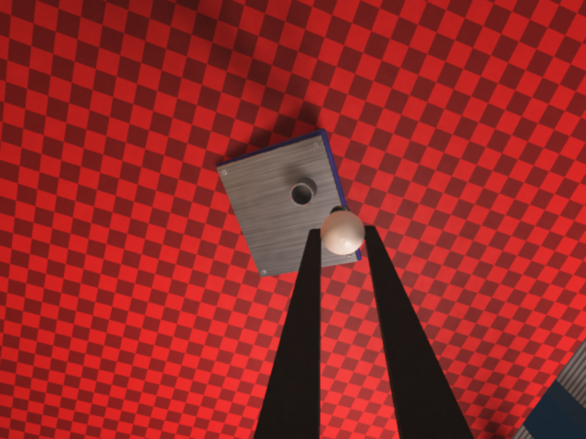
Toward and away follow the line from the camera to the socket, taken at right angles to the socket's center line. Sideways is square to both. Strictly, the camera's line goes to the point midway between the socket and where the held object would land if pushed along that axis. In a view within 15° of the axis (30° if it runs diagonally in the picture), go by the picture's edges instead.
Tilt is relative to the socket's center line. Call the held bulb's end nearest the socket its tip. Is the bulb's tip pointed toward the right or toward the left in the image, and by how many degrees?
Toward the left, 6°
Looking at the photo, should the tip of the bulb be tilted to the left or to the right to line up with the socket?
To the right.
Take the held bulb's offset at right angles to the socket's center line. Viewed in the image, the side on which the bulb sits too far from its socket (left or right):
Right
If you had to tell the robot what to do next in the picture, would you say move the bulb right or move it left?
I'd say move it left.
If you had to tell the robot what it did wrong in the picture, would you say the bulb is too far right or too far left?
I'd say it's too far right.
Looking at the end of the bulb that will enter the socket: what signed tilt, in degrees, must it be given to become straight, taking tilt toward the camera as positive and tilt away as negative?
6°
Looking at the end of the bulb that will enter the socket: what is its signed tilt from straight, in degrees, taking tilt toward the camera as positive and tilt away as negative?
-6°
